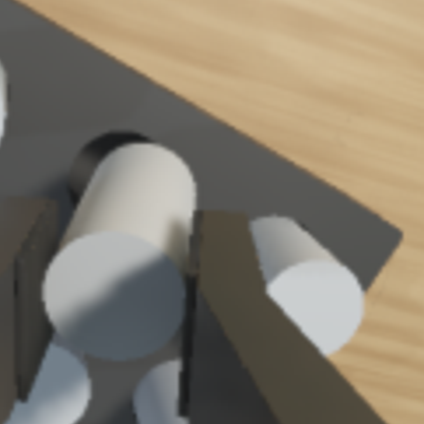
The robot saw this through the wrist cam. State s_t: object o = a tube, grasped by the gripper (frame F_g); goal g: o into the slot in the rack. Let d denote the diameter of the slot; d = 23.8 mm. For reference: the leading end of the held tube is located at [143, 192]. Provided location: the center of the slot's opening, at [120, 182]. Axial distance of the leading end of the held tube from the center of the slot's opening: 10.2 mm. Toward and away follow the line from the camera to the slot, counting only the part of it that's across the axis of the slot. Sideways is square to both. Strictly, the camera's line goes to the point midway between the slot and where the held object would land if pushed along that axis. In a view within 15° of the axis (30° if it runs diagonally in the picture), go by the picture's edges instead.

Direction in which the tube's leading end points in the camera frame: [0.13, -0.37, 0.92]
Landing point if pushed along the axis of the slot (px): [135, 180]
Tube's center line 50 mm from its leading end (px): [114, 295]
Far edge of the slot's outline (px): [144, 226]
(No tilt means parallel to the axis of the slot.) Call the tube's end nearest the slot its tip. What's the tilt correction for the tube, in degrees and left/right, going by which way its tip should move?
14° left
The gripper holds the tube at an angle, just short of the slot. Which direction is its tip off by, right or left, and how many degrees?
Right, 14 degrees
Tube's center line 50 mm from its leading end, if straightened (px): [192, 278]
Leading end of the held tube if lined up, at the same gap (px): [126, 195]
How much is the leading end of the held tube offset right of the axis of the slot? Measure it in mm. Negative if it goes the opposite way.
3.3
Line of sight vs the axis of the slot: 17°
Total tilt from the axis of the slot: 14°
